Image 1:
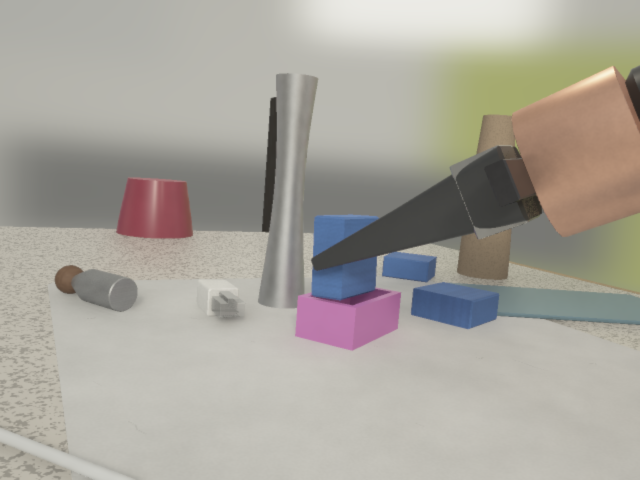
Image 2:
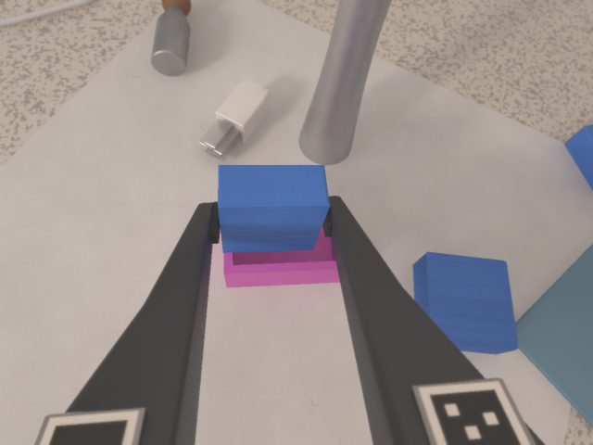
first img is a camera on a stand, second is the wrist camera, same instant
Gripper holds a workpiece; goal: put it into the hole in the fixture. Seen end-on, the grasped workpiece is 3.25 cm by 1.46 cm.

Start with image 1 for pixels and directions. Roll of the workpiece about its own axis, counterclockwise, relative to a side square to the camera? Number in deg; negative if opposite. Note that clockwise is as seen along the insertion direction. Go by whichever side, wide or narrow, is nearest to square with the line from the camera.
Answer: -28.3

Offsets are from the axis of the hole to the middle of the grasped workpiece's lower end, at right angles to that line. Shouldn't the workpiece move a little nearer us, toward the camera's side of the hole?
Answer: No

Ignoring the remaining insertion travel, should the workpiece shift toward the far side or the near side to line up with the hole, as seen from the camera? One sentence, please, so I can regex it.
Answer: It should shift toward the far side.

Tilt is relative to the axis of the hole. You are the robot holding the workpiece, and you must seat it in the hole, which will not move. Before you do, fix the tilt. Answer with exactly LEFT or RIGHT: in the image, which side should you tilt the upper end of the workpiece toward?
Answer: RIGHT

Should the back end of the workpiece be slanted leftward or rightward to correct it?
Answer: It should be slanted rightward.

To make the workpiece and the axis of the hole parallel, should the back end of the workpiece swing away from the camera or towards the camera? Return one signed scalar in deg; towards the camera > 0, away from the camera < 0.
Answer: 2.2

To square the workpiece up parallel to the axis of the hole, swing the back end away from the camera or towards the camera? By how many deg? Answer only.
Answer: towards, 2.2 degrees
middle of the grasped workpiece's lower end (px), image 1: (344, 293)
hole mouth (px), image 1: (352, 293)
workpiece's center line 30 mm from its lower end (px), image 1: (347, 226)
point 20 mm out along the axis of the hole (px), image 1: (355, 250)
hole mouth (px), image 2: (286, 235)
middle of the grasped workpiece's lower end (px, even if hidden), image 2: (267, 234)
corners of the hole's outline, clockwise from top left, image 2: (232, 210), (334, 207), (341, 260), (232, 265)
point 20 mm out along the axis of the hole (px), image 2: (290, 211)
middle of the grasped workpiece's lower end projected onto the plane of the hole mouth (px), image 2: (267, 235)
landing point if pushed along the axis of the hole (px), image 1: (344, 296)
